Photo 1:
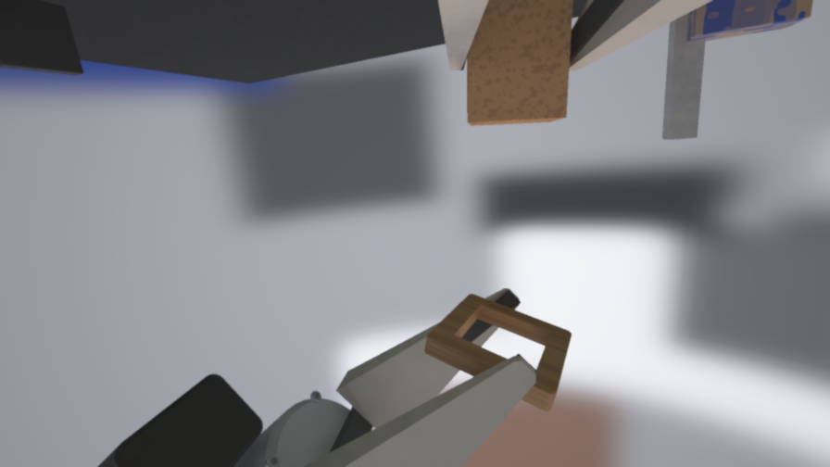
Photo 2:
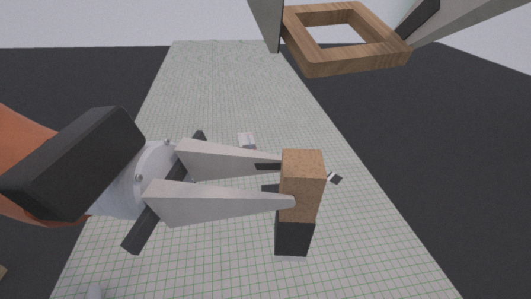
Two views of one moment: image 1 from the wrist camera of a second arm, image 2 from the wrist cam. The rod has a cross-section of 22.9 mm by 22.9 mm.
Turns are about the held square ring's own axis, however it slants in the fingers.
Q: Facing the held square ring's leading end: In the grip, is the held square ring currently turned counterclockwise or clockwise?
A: clockwise

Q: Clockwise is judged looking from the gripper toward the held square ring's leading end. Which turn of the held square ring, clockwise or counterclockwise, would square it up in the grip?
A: clockwise

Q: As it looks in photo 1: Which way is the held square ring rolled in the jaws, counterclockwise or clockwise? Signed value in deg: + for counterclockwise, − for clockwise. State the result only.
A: -18

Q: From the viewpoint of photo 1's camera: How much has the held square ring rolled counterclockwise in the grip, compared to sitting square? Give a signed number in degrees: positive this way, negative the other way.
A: -18
